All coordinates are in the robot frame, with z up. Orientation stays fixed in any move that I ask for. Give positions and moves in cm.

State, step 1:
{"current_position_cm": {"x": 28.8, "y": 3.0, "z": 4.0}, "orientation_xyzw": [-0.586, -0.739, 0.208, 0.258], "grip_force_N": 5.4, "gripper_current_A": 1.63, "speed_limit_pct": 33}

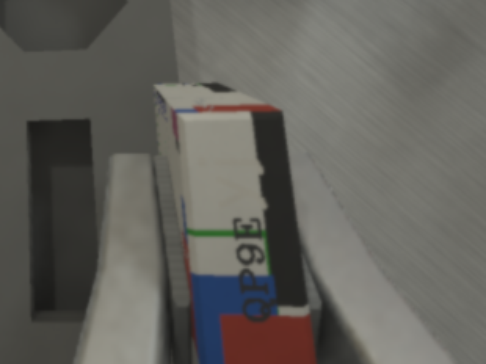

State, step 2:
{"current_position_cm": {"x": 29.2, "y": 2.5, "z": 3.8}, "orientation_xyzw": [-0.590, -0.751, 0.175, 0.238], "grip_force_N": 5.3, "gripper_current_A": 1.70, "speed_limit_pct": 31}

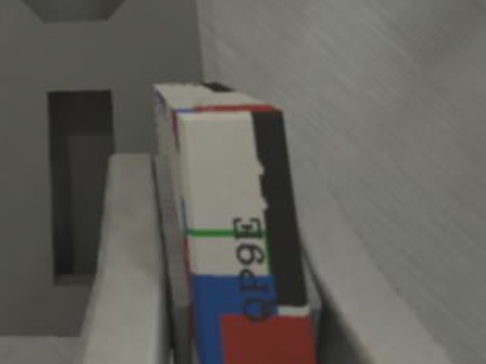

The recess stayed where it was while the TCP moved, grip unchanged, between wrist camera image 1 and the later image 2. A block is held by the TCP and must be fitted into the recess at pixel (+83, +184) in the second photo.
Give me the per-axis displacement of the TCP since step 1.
{"x": 0.4, "y": -0.5, "z": -0.2}
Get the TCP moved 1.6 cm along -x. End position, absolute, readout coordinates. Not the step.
{"x": 27.6, "y": 2.5, "z": 3.8}
